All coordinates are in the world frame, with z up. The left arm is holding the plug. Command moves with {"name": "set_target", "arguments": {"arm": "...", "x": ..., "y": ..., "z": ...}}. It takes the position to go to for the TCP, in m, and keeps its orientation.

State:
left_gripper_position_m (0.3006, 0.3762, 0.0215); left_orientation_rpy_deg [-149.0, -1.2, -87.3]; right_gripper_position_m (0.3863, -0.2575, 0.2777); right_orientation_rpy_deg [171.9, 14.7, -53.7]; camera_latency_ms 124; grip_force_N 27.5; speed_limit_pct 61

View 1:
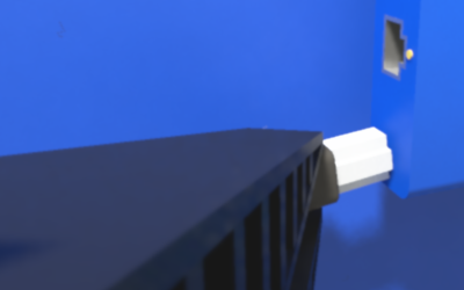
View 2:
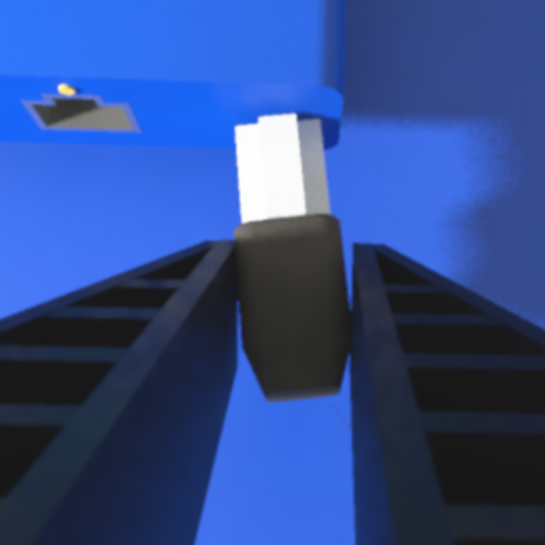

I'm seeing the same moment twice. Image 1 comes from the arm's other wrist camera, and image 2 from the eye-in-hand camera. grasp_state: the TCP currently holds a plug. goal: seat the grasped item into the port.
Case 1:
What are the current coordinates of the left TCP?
(0.3006, 0.3762, 0.0215)
